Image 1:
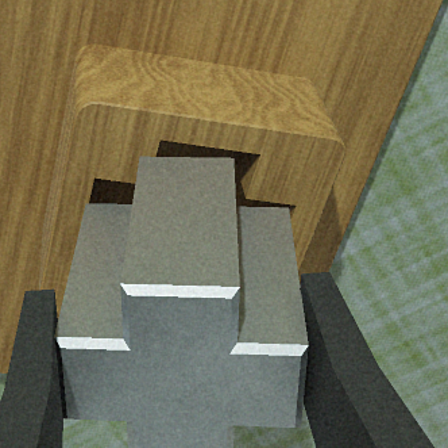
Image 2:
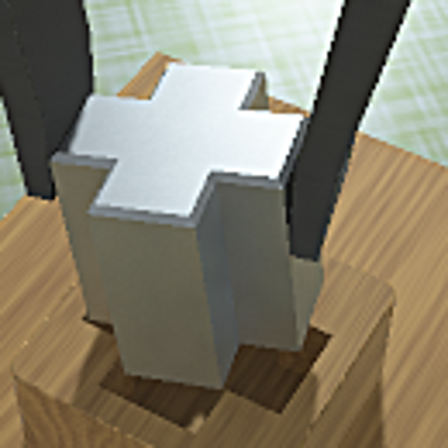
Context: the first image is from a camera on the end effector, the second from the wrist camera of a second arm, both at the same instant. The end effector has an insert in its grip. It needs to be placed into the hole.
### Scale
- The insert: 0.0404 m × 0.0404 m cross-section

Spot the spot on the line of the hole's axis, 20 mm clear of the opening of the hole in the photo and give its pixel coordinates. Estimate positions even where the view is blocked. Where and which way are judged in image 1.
(196, 297)
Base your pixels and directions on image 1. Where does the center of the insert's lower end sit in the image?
(186, 239)
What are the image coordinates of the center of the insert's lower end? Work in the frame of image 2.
(207, 304)
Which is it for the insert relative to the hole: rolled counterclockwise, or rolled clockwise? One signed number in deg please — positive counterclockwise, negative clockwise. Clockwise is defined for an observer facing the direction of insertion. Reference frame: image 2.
+13.4
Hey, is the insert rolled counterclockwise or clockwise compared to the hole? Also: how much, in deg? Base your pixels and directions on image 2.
Counterclockwise, 13.4°
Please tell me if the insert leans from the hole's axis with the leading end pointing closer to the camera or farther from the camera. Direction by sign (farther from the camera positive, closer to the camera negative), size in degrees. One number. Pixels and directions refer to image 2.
-5.7
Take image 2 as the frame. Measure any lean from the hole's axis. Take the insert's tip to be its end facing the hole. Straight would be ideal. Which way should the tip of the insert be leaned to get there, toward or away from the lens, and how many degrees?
Away from the lens, 5.7°
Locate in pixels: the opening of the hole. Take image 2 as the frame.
(206, 327)
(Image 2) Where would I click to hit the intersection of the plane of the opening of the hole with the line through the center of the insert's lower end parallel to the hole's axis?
(207, 320)
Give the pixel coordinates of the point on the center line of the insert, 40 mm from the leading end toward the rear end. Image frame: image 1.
(180, 384)
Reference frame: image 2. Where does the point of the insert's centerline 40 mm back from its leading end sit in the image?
(180, 138)
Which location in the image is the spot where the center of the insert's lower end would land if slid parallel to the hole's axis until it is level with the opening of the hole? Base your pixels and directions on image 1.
(184, 224)
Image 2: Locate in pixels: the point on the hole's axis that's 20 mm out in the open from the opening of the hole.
(205, 259)
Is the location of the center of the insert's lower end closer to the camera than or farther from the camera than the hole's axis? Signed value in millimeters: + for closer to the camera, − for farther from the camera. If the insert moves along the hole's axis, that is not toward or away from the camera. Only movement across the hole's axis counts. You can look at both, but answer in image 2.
-2
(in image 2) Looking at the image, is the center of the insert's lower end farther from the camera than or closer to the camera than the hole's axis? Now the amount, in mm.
Farther, 2 mm
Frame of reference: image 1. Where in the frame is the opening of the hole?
(185, 231)
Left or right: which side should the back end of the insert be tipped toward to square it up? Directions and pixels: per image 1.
Right
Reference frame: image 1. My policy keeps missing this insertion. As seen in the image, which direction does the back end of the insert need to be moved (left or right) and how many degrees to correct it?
Right, 7.2 degrees
